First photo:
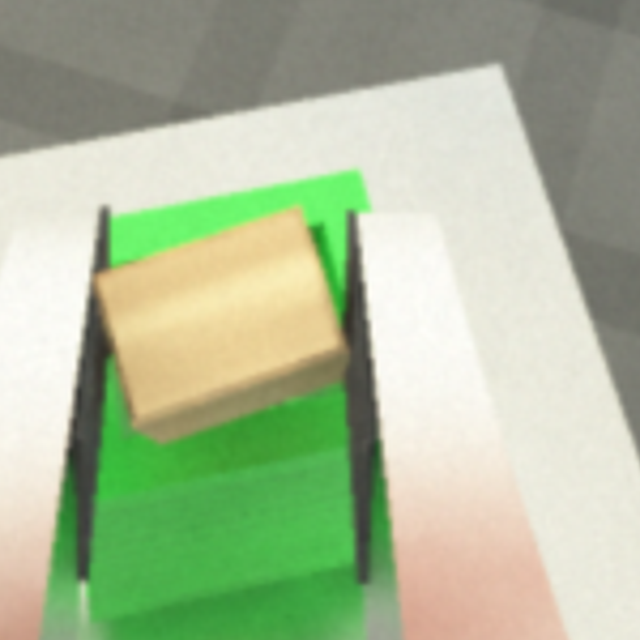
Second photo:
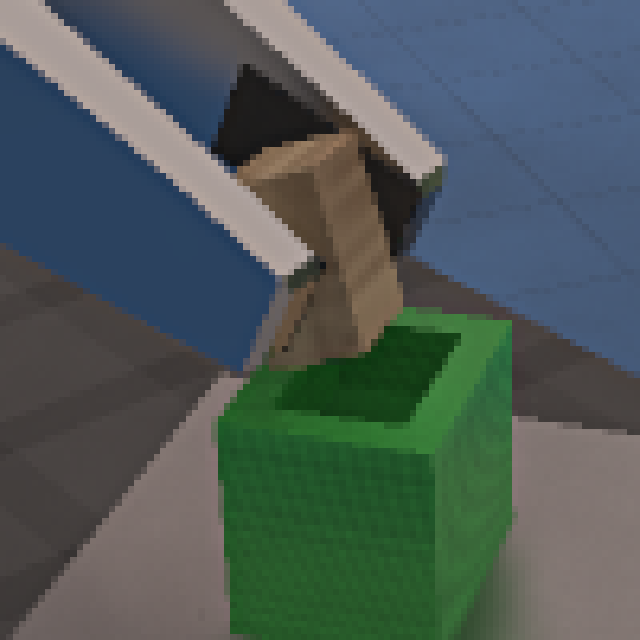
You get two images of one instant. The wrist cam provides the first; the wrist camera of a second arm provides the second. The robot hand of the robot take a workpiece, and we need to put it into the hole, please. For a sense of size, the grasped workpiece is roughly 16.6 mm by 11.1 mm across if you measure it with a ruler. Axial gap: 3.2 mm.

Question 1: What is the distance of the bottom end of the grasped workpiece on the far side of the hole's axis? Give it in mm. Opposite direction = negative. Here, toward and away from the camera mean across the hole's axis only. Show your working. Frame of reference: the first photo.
The first photo: leading end at (237, 343), hole at (227, 326)
The second photo: leading end at (339, 341), hole at (368, 369)
Let g be the gap along the axis, d the offset away from the first photo's camera, and s the offset to the right in the first photo
s ≈ 0.9 mm
In the first photo it looks -1.4 mm out along the axis: 0.42 g + 0.91 d - 0.01 s = -1.4
In the second photo it looks 3.3 mm out along the axis: 0.87 g - 0.28 d - 0.41 s = 3.3
Solving: g = 3.2 mm, d = -3.0 mm
So: -3.0
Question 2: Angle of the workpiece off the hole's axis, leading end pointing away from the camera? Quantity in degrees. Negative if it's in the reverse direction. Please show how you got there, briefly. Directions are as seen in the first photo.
If it were straight, the workpiece would be seen about 25° from end-on
It's seen about 7° from end-on
Its upper end leans 25 - 7 = 18° toward the camera, so its leading end points away from the camera
So: 18
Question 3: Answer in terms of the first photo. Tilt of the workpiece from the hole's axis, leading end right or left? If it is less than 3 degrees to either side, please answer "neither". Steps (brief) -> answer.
Leading end at (237, 343)
20 mm back along its center line: (218, 315)
If it were straight, that would be at (241, 228)
The difference has a component of 20.3 px left
At about 13.23 px/mm, that's 20.3 / 13.23 = 1.5 mm
Its upper end leans asin(1.5 / 20) = 4° that way, so its leading end points right
So: Right
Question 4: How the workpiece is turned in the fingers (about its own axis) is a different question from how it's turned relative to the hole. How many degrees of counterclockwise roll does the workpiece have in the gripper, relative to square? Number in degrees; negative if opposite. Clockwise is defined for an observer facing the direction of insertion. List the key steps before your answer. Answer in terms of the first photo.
Across its leading end, its midline runs from (149, 374) to (325, 313)
Square in the fingers, that would run from (145, 343) to (330, 344)
So it's rolled about 18° counterclockwise
So: 18
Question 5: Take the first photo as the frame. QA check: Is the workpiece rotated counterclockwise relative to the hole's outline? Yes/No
Yes
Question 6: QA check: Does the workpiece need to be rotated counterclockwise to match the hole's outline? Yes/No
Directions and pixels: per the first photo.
No
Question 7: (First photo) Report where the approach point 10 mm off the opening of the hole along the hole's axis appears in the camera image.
(228, 271)
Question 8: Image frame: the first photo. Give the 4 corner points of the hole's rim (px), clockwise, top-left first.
(92, 267), (323, 222), (367, 386), (122, 438)
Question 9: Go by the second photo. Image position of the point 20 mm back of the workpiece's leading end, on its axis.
(290, 168)
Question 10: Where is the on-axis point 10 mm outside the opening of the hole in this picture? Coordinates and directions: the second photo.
(365, 289)
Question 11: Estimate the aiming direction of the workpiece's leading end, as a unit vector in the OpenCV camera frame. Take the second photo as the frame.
[0.26, 0.93, 0.24]
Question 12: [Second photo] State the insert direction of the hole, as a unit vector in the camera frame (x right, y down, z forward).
[0.03, 0.87, 0.48]
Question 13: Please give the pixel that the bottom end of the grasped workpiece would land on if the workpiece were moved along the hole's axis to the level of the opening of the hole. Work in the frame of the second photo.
(341, 366)
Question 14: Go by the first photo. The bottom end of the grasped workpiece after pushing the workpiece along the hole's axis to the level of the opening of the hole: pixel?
(237, 360)
